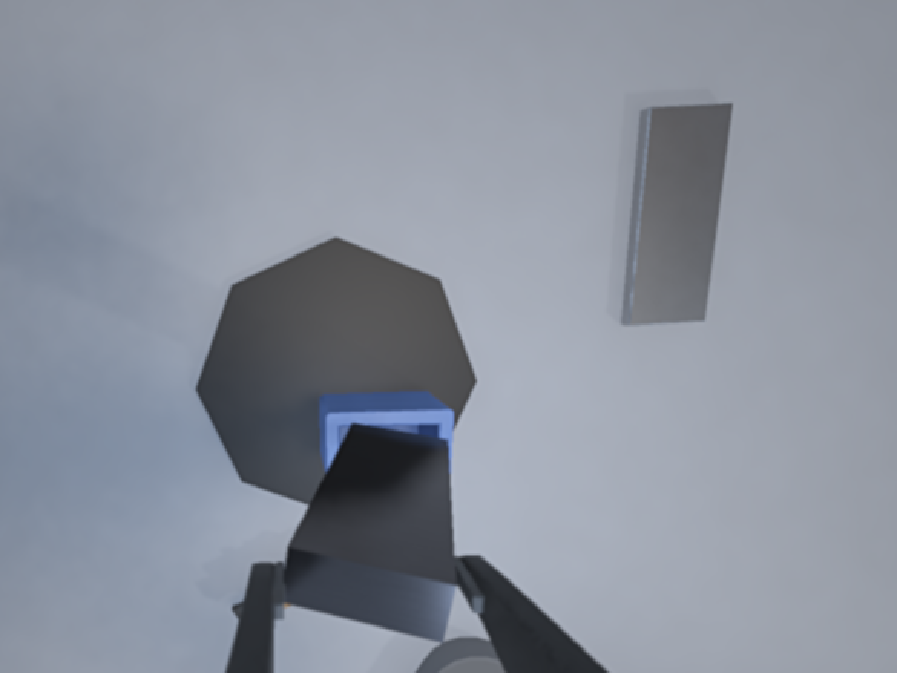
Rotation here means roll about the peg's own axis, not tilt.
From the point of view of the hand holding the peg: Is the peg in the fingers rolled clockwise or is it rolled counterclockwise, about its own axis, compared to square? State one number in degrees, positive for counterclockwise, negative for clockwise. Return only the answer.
-8.1

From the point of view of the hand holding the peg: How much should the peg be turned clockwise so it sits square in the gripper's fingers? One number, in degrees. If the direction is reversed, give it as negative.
-8.1
